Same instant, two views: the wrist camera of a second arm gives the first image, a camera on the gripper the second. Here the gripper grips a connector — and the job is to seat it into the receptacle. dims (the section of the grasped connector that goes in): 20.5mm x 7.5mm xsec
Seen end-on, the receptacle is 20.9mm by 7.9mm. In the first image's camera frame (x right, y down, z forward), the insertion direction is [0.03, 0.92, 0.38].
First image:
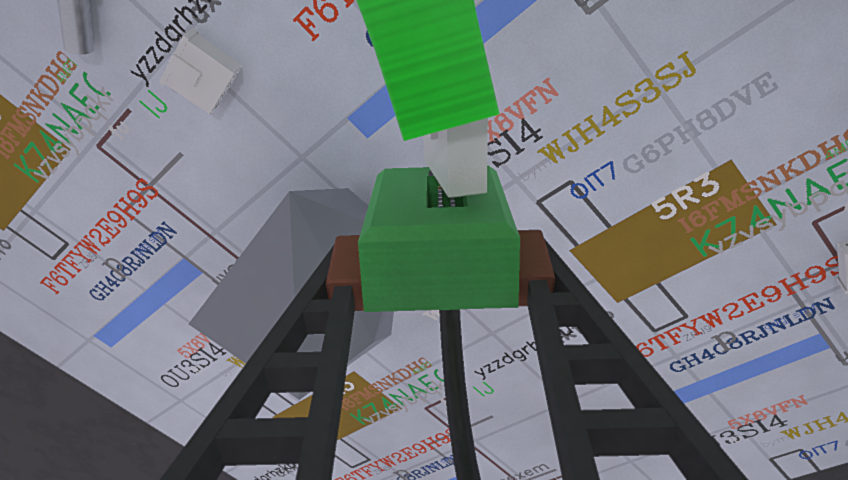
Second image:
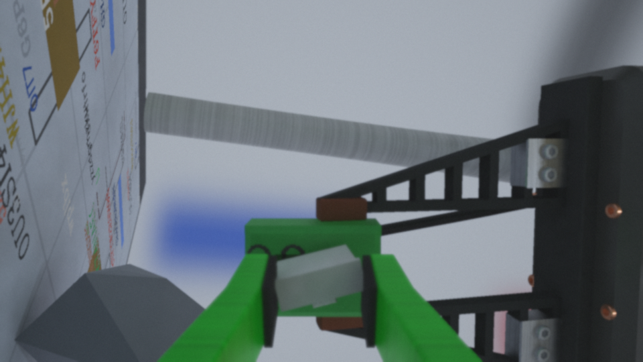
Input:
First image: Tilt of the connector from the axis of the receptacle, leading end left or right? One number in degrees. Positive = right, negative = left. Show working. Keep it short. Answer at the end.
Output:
Leading end at [453, 176]
10 mm back along its center line: [452, 128]
If it were straight, that would be at [452, 127]
The difference has a component of 0.2 px right
At about 5.14 px/mm, that's 0.2 / 5.14 = 0.0 mm
Its back end leans asin(0.0 / 10) = 0° that way
=> 0

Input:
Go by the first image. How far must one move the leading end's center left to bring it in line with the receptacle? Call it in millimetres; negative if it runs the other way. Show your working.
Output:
Leading end at [453, 176], receptacle at [446, 190]
Gap along the axis ≈ 3.3 mm
Pushed straight in, it lands at [453, 191]
Its miss has a component of 7.8 px right
Scale that way ≈ 4.89 px/mm
Offset = 7.8 / 4.89 = 1.6 mm
=> +1.6

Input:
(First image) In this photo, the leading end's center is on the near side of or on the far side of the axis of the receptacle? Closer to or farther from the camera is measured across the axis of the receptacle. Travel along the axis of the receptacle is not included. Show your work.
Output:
The first image: leading end at [453, 176], receptacle at [446, 190]
The second image: leading end at [314, 265], receptacle at [310, 267]
Let g be the gap along the axis, d the offset away from the first image's camera, and s the offset to the right in the first image
s ≈ 1.6 mm
In the first image it looks 2.7 mm out along the axis: 0.95 g + 0.31 d = 2.7
In the second image it looks 1.1 mm across the axis (right is positive): -1.0 d - 0.06 s = 1.1
Solving: g = 3.2 mm, d = -1.2 mm
=> near side

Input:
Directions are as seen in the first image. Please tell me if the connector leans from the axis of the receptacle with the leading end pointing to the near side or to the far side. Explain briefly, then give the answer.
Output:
If it were straight, the connector would be seen about 73° from end-on
It's seen about 68° from end-on
Its back end leans 73 - 68 = 5° to the near side, so its leading end points to the far side
=> far side

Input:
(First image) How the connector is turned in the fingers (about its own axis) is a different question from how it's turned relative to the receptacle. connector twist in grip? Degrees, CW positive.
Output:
-13°

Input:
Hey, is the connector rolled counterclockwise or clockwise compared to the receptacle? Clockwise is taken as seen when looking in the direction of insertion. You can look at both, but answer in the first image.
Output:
counterclockwise

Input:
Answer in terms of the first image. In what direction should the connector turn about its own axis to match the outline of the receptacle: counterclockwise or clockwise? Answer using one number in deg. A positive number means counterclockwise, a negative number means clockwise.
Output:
-13
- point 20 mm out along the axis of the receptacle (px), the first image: [443, 91]
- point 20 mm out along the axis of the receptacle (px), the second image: [308, 287]
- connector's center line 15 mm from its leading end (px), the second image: [318, 279]
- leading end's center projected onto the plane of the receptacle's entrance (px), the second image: [314, 262]

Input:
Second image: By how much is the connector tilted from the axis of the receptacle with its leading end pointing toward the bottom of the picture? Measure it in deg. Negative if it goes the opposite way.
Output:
0
